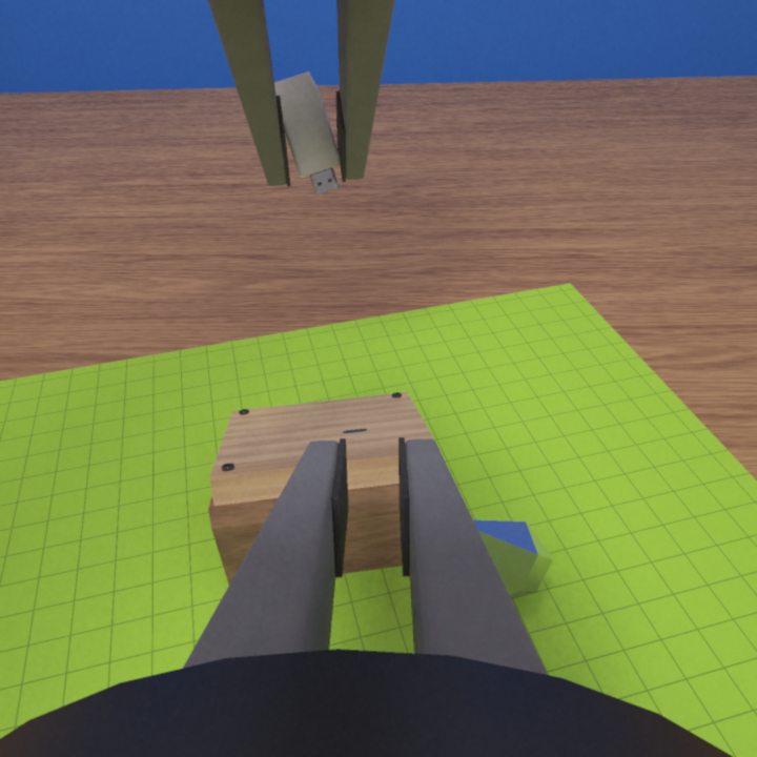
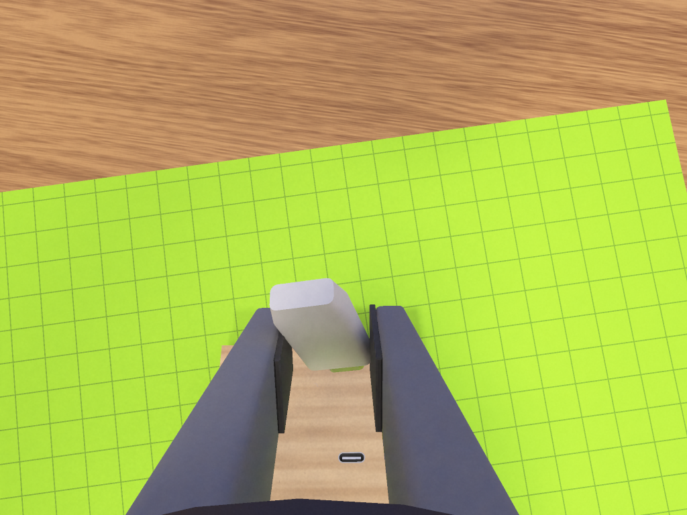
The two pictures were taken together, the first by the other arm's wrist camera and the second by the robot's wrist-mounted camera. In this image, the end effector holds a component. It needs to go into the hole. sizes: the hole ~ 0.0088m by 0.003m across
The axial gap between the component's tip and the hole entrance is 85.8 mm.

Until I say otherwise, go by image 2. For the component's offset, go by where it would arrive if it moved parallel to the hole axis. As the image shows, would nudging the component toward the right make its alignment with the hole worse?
No
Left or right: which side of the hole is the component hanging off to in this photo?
left
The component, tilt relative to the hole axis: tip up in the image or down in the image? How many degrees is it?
0.6° up
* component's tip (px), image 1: (327, 192)
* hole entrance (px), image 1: (355, 431)
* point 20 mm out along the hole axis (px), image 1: (350, 379)
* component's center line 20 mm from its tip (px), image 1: (308, 131)
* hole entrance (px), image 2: (351, 457)
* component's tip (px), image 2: (346, 366)
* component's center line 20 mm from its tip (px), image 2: (324, 331)
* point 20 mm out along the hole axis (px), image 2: (351, 442)
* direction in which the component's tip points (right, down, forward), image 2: [0.24, 0.51, 0.83]
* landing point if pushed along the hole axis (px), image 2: (347, 458)
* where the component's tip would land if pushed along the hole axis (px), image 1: (351, 431)
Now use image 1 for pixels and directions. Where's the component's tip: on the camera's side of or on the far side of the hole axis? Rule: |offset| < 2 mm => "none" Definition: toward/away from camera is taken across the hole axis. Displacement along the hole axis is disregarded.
none
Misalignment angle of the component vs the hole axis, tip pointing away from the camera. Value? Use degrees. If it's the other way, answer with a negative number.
+1.1
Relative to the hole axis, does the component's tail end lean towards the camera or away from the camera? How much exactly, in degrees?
1.1° towards
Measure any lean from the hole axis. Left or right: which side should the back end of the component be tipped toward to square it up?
Right
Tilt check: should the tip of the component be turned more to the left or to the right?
left
